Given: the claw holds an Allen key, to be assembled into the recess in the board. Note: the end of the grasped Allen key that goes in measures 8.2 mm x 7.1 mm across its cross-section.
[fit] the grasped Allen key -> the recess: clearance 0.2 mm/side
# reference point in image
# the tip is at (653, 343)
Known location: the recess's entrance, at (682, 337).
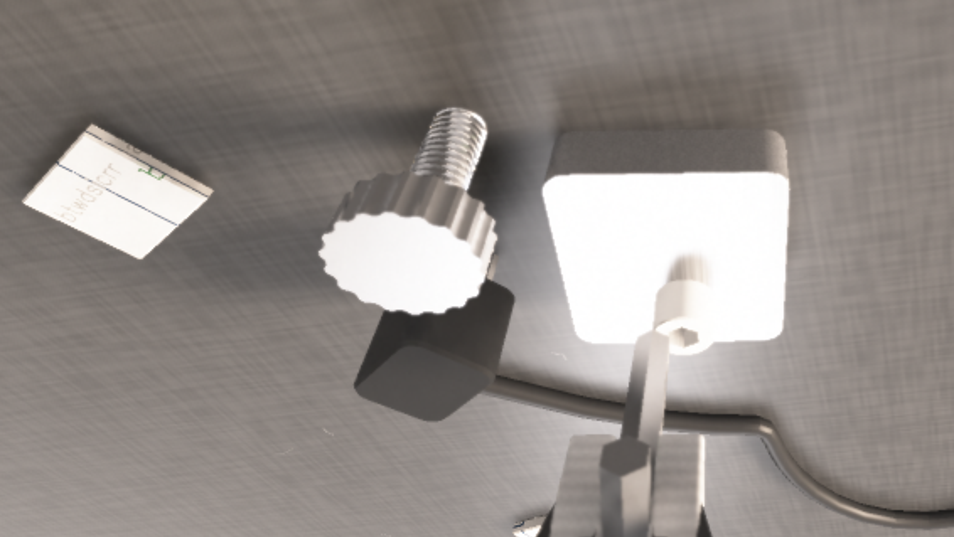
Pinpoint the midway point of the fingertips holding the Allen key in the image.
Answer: (638, 460)

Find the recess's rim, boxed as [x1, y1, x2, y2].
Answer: [666, 327, 699, 347]

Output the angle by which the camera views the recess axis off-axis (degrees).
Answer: 56

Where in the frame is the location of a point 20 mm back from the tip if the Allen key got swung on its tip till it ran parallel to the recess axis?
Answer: (645, 432)

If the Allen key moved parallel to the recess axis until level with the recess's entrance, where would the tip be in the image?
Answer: (655, 314)

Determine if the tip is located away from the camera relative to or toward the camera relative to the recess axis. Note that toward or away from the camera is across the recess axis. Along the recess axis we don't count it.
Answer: toward

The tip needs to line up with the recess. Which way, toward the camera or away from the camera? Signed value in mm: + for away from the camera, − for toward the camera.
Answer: +8.6

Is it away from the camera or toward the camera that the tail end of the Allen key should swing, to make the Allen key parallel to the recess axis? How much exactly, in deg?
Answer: 19 degrees away

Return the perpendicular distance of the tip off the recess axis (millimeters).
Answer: 10.8
